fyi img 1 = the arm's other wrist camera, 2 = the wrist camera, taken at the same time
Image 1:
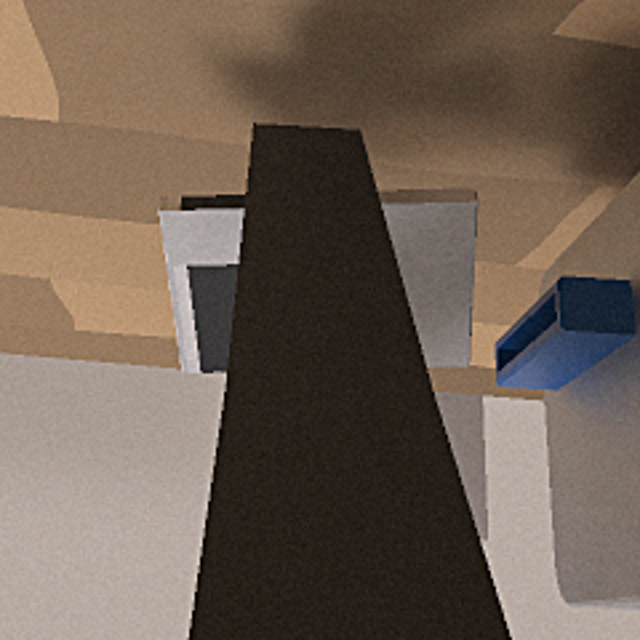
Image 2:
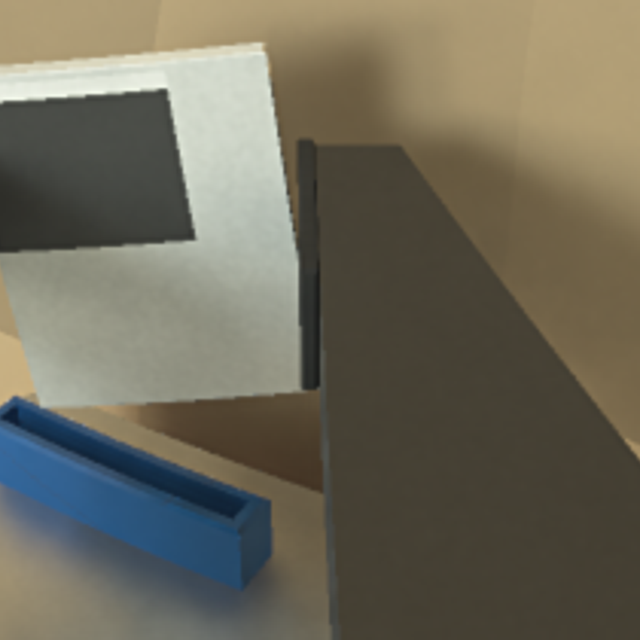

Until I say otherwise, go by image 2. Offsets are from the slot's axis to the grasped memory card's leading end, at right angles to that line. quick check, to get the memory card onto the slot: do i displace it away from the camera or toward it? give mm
toward the camera, 1.2 mm
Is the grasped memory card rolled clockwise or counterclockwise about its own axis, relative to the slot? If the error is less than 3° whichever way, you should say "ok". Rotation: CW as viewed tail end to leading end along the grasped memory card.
counterclockwise
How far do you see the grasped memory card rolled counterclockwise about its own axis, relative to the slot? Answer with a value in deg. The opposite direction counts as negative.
29
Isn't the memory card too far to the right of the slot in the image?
Yes
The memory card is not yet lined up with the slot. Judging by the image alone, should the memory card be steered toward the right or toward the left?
Toward the left
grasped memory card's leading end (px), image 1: (472, 281)
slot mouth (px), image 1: (524, 335)
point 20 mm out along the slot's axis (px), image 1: (338, 323)
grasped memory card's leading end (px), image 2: (179, 395)
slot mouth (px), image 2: (117, 460)
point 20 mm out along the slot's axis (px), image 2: (100, 275)
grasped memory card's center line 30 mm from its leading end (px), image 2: (111, 85)
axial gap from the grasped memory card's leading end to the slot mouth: 6.2 mm
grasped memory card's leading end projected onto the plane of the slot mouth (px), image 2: (183, 448)
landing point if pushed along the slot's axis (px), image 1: (530, 284)
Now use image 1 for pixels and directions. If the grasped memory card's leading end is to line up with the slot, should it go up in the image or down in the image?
down
